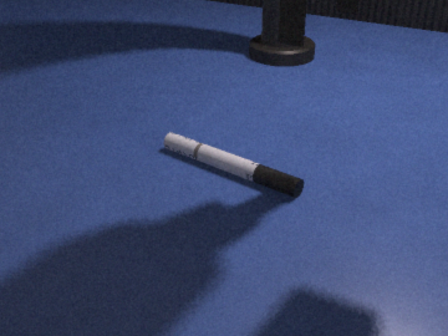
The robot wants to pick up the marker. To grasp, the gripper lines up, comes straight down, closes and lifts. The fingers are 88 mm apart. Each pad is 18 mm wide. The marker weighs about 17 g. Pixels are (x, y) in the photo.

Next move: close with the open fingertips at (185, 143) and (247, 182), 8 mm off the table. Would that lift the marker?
No.
